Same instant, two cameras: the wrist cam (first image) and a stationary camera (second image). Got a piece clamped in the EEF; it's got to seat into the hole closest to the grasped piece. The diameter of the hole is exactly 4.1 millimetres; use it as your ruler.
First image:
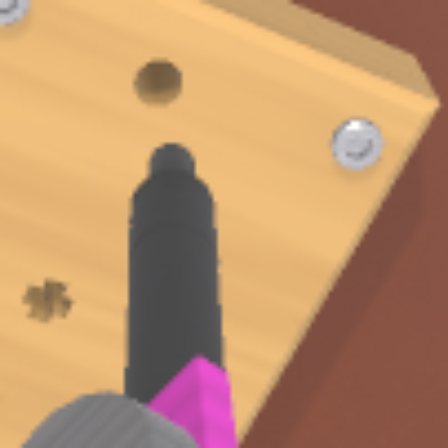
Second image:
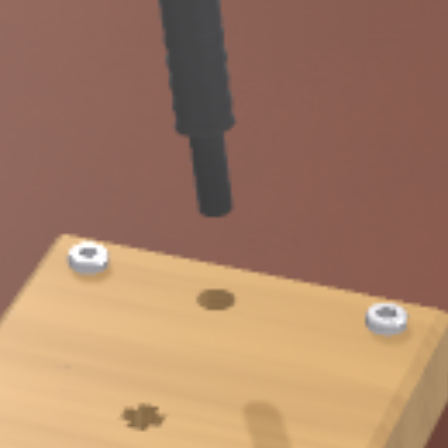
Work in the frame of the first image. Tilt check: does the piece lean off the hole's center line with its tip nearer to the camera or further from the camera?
further

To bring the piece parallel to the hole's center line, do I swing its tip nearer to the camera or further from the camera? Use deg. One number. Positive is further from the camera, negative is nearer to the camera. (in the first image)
-8

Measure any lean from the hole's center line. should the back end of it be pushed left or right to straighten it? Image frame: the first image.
right

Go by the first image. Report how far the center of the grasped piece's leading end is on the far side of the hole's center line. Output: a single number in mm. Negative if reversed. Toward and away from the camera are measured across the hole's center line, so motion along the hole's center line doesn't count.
+1.4

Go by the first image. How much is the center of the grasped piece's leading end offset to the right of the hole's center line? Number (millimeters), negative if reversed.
-0.6
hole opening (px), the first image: (158, 83)
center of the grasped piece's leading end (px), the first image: (171, 164)
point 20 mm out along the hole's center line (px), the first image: (187, 194)
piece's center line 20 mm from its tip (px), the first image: (173, 265)
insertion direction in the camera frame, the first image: [-0.08, -0.54, 0.84]
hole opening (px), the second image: (215, 299)
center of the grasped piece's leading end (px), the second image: (216, 209)
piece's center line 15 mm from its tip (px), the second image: (198, 76)
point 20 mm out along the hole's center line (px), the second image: (217, 134)
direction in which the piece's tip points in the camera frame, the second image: [0.13, 0.93, 0.34]
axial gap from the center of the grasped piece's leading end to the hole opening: 11.9 mm
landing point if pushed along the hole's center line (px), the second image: (215, 307)
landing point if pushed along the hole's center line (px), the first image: (155, 100)
